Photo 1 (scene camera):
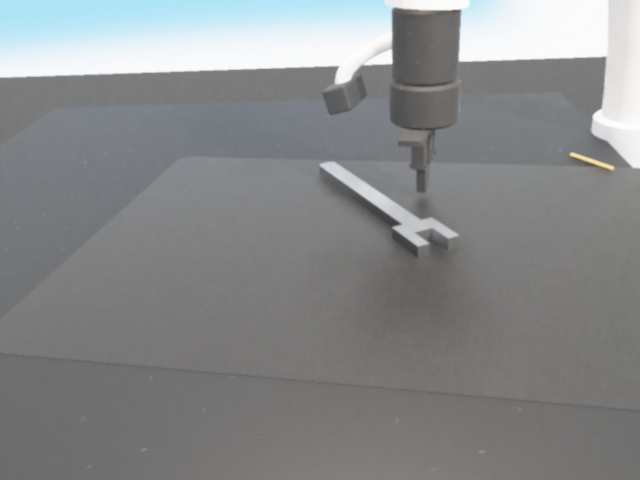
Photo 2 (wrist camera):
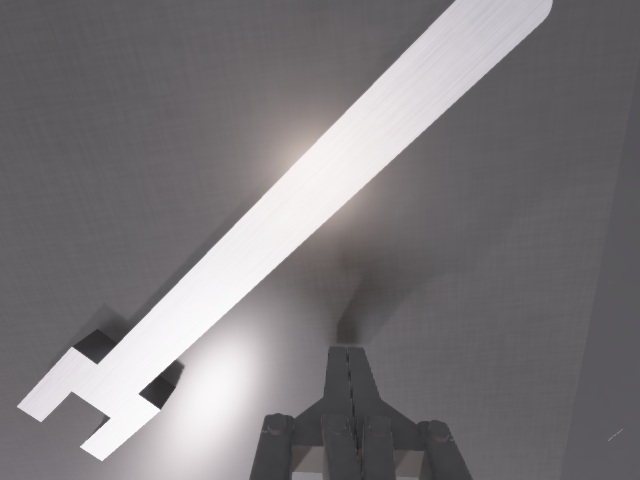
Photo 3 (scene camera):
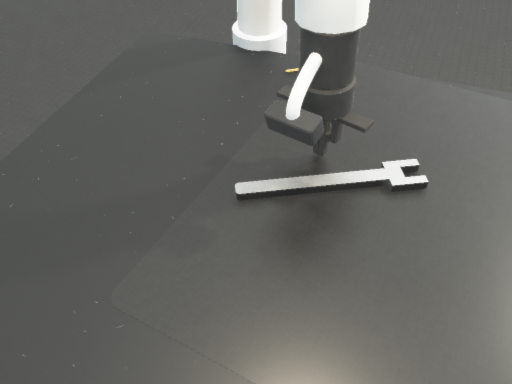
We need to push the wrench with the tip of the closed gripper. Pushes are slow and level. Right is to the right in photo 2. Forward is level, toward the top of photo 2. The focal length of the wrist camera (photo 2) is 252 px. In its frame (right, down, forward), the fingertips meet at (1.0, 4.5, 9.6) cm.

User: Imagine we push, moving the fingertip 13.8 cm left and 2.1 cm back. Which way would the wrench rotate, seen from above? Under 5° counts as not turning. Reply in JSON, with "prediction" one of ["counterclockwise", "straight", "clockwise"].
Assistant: {"prediction": "clockwise"}

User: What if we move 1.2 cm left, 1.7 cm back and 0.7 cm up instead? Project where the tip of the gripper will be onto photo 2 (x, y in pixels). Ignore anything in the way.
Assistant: (313, 406)

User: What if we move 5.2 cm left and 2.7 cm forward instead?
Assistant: (201, 292)

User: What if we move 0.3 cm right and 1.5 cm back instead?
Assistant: (351, 388)
